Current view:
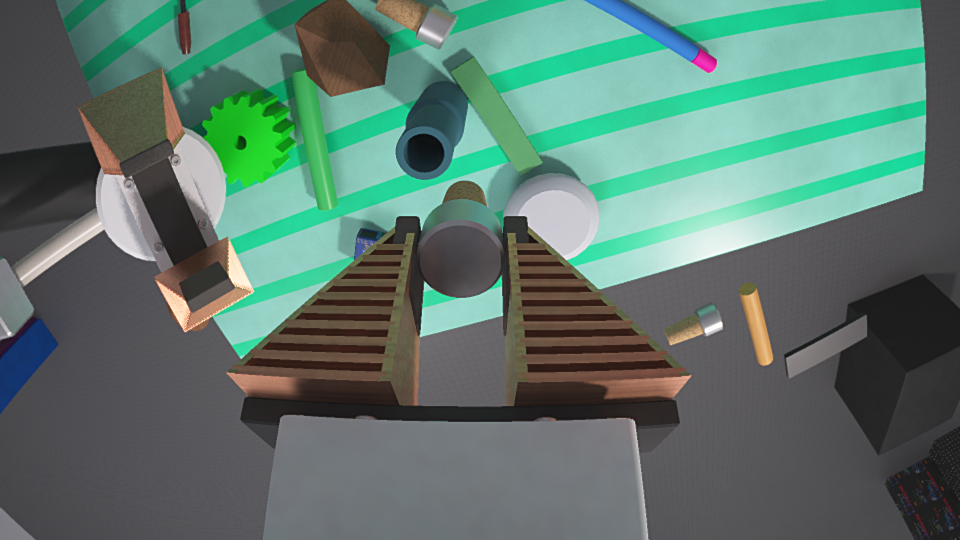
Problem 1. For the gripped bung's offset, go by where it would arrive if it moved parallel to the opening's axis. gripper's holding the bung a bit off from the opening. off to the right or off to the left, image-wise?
to the right
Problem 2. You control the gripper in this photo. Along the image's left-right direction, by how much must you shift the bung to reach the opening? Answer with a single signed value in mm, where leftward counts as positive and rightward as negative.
+18 mm
